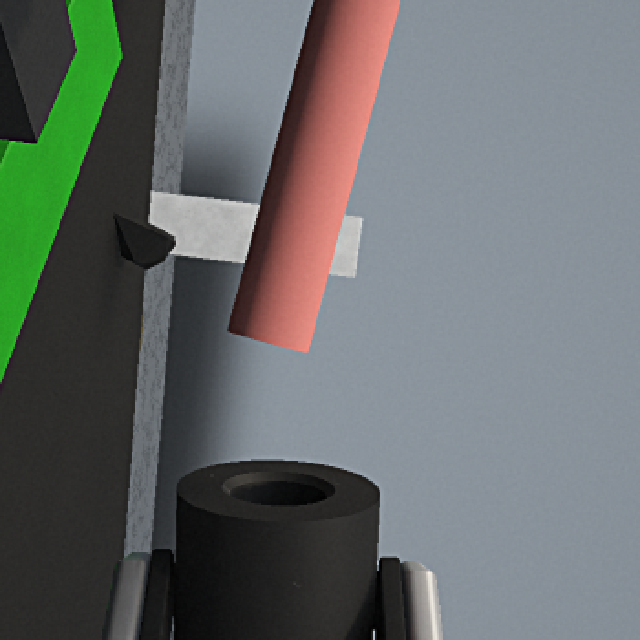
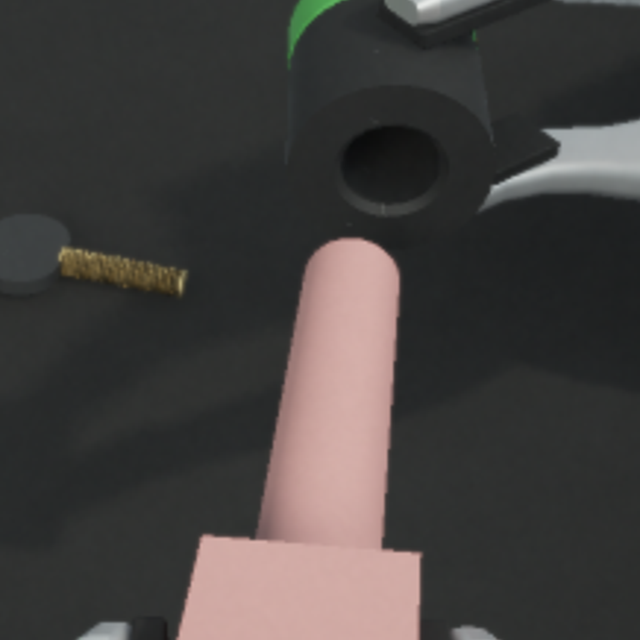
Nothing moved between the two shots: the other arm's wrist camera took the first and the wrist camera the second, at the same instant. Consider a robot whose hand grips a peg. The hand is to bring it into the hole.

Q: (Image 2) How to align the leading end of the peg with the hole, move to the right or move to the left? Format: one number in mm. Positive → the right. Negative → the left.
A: 5.1
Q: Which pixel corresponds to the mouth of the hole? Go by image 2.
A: (391, 171)
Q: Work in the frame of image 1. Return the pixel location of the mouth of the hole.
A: (278, 487)
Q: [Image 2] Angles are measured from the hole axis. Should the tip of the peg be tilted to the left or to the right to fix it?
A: The tip should be tilted to the left.
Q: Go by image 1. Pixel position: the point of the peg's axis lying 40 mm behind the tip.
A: (350, 24)
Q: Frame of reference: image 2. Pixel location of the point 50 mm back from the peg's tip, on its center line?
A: (312, 591)
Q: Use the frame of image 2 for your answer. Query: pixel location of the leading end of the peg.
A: (351, 280)
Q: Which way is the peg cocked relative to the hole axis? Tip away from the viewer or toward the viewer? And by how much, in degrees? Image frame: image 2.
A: away, 13°
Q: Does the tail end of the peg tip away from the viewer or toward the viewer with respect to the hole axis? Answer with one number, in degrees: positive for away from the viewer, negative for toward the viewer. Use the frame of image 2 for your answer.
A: -13
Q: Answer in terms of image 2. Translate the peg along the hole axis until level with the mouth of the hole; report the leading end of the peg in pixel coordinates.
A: (348, 183)
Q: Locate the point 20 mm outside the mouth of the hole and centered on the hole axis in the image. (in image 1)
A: (284, 322)
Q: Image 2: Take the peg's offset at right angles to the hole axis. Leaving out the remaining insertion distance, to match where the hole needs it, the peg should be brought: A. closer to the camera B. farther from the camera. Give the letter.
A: A
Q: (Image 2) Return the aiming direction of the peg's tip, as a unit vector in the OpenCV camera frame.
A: [0.11, -0.46, 0.88]
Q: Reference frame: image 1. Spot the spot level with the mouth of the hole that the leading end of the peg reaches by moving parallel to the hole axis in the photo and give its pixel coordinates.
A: (262, 475)
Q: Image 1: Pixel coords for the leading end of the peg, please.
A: (267, 341)
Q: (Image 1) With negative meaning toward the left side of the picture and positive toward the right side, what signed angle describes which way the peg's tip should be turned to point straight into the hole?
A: +13°
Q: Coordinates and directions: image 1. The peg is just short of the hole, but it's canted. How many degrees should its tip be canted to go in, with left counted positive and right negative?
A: -13°
